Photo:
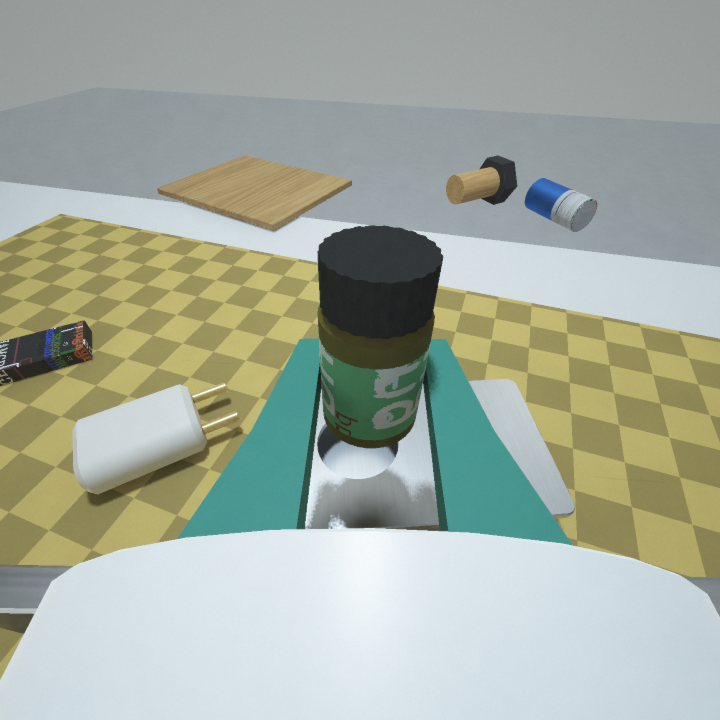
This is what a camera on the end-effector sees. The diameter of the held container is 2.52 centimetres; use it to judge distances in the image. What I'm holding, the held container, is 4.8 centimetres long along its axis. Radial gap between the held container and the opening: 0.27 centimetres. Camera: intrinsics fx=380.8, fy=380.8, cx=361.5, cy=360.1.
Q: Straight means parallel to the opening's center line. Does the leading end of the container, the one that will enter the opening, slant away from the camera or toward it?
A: toward
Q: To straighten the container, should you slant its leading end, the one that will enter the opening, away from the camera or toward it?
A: away
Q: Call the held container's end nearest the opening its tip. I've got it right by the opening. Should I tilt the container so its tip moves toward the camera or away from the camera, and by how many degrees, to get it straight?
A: Tip away from the camera, 3°
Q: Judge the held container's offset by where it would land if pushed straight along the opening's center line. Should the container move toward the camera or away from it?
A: away
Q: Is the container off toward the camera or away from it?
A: toward
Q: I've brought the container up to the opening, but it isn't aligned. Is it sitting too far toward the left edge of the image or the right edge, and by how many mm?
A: The right edge, 4 mm
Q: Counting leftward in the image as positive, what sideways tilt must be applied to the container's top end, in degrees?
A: 2°
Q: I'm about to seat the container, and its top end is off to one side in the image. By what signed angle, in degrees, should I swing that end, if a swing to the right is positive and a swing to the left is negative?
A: -2°
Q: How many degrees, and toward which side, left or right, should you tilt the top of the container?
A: 2 degrees, left
